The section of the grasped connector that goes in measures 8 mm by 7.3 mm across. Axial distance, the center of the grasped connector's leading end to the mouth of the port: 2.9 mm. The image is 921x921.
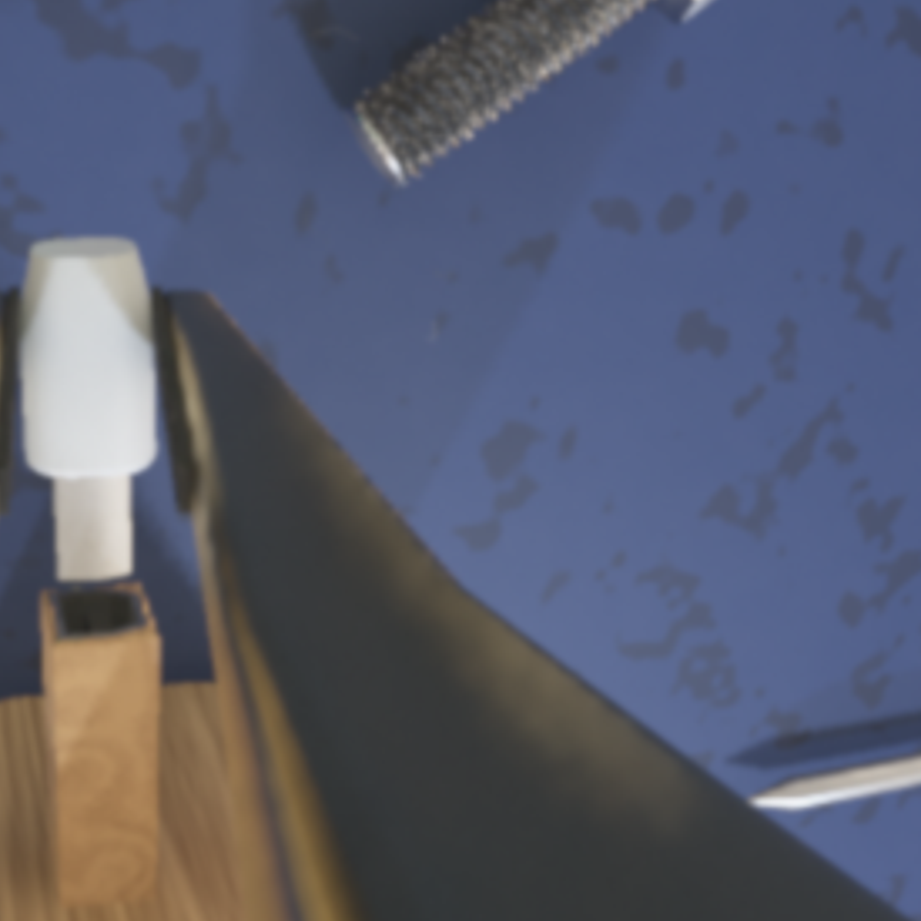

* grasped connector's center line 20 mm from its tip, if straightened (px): (92, 388)

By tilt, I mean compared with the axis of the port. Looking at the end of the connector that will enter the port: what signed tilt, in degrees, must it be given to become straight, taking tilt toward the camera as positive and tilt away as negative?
-5°

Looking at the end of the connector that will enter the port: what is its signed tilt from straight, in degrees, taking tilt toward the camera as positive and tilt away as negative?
5°
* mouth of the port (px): (98, 612)
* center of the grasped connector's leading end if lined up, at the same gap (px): (98, 588)

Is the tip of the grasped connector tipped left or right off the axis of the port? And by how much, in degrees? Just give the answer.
1° right

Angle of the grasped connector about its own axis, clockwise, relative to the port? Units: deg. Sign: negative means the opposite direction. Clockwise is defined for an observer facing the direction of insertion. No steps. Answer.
7
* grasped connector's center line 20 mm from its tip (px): (88, 382)

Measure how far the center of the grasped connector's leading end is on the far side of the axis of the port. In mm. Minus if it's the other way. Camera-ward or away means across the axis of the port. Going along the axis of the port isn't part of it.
5

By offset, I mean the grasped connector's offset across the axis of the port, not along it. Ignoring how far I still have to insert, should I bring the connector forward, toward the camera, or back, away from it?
I should bring it forward.
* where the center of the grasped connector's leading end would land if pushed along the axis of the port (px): (94, 588)
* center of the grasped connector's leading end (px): (94, 564)
